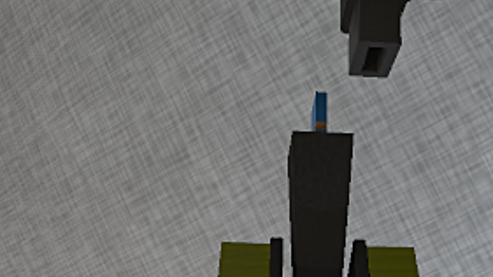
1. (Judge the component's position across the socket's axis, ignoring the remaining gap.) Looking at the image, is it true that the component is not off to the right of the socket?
Yes
